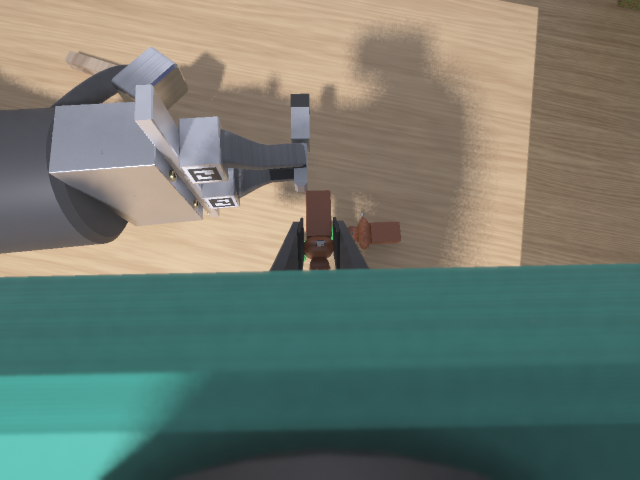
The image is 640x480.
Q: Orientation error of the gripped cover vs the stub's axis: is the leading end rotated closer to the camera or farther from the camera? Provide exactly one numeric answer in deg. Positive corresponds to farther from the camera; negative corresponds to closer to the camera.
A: -2
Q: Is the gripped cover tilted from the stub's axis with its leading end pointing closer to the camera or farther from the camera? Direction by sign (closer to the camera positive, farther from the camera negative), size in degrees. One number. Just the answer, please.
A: 2
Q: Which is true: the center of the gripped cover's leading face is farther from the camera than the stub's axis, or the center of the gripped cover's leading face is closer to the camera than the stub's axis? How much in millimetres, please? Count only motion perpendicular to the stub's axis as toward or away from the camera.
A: 4.2 mm farther
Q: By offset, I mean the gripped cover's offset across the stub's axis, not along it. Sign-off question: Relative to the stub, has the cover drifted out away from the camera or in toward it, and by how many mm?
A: Out away from the camera, 4.2 mm
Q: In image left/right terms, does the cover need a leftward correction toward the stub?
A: Yes
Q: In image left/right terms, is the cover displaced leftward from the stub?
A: No
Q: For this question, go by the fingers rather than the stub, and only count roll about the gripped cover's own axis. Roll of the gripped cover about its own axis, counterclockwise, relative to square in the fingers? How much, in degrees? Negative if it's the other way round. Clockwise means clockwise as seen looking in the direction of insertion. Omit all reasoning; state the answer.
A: -3
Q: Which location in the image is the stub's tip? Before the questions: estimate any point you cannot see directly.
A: [301, 189]
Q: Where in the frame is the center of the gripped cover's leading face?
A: [317, 195]
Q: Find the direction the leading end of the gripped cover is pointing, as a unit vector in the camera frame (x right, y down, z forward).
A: [-0.02, -0.97, 0.22]
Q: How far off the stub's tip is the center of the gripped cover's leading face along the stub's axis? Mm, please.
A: 1.9 mm
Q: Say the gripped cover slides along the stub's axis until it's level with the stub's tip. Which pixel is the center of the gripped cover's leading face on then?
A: [317, 192]
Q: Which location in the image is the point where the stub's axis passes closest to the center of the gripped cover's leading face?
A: [301, 192]
